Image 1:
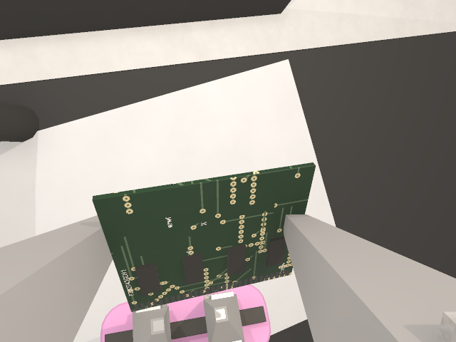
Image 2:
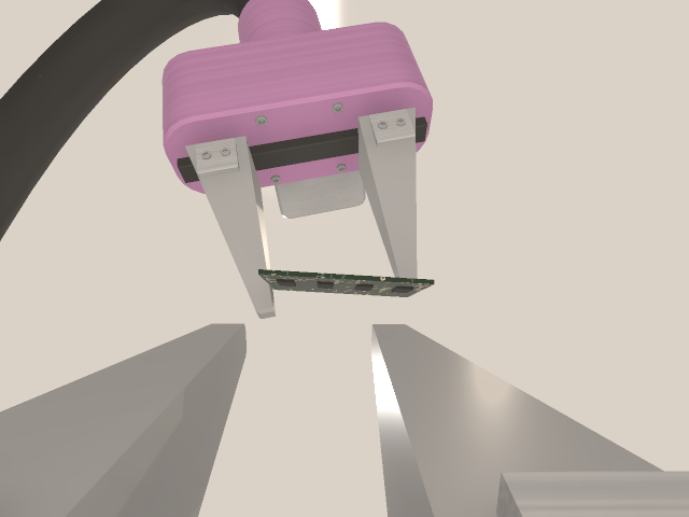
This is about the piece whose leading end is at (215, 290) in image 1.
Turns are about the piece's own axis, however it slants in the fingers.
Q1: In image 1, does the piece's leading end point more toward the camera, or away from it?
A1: away
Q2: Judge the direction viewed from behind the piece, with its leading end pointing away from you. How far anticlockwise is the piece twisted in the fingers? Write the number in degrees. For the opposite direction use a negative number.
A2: 14.4
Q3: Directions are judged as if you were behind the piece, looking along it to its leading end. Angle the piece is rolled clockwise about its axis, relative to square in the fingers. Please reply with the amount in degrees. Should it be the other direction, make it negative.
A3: -14.4
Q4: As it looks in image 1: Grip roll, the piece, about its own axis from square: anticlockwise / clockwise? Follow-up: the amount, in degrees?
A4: 14.4 deg anticlockwise
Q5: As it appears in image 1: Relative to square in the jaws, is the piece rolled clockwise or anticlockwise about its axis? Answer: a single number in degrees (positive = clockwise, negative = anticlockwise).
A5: -14.4
